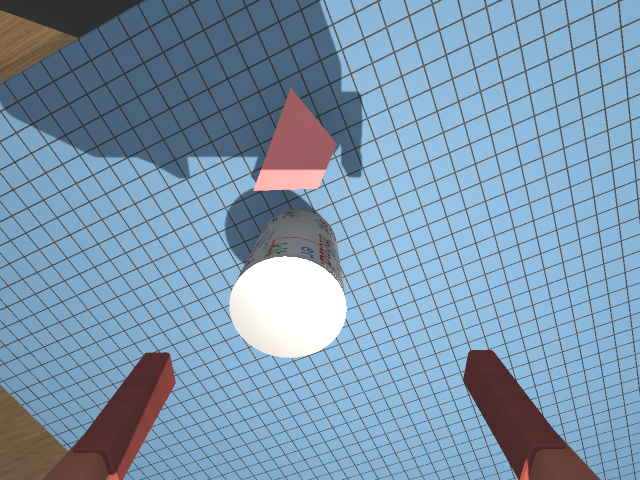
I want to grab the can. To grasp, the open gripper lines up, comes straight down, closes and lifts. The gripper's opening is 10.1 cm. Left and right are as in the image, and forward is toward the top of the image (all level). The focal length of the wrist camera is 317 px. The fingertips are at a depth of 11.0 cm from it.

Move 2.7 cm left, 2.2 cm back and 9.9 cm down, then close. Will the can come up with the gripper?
Yes

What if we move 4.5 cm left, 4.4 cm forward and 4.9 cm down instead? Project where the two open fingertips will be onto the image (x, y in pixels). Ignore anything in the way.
[103, 207] and [331, 206]

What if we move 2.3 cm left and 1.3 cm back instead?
[114, 397] and [394, 395]

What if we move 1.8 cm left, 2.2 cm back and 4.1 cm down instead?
[180, 343] and [386, 342]
